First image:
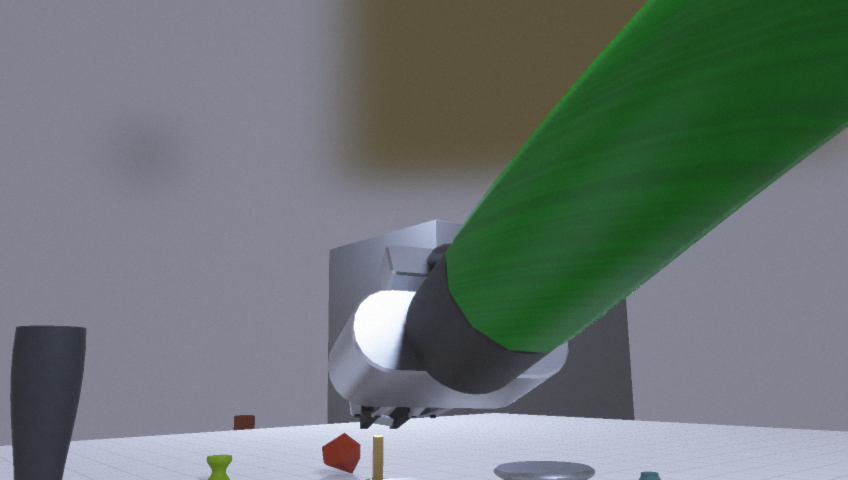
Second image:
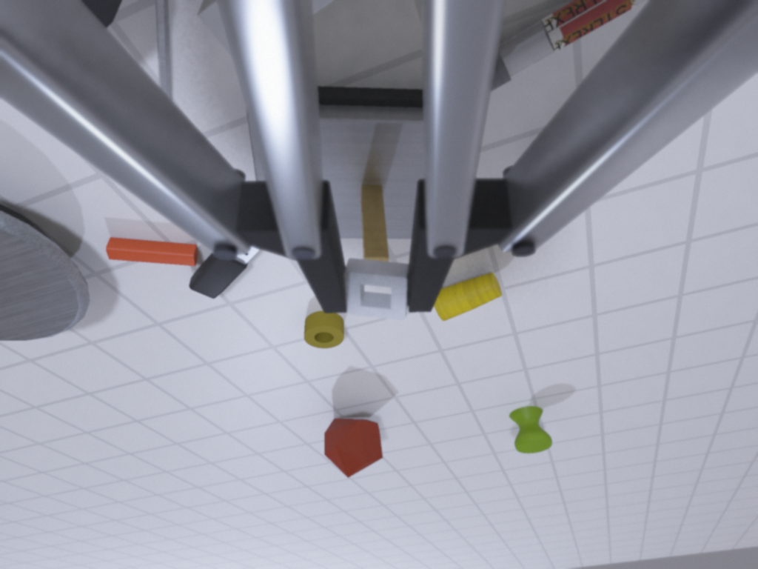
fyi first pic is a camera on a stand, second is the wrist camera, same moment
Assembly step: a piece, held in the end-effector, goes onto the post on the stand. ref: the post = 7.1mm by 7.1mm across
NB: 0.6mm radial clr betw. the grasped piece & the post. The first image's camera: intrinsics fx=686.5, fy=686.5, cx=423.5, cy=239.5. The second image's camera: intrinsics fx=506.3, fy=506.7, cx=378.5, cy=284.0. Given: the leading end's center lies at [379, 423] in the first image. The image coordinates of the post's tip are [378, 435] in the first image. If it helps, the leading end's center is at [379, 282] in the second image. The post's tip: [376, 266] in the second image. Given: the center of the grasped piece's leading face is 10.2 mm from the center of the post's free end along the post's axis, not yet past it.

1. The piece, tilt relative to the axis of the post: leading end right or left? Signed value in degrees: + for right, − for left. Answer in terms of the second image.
+12
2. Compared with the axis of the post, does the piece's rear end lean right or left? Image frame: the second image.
left
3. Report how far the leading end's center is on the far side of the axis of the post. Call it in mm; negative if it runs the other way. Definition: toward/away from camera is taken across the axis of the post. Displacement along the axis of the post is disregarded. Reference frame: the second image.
-3.4
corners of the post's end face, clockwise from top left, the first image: [373, 435], [381, 434], [383, 436], [374, 437]
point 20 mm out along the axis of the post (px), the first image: [378, 409]
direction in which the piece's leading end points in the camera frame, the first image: [-0.21, 0.97, -0.16]
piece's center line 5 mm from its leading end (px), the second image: [376, 294]
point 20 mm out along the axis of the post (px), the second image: [379, 316]
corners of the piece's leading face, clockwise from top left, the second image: [348, 256], [409, 262], [407, 305], [351, 299]
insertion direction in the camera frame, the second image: [-0.05, -0.70, 0.72]
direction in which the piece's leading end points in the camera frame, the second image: [0.16, -0.69, 0.70]
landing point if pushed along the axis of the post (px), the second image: [377, 257]
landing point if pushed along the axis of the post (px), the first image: [379, 436]
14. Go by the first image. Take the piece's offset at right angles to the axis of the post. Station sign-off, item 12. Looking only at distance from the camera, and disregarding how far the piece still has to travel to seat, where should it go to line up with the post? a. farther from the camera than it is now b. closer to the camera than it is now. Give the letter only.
a
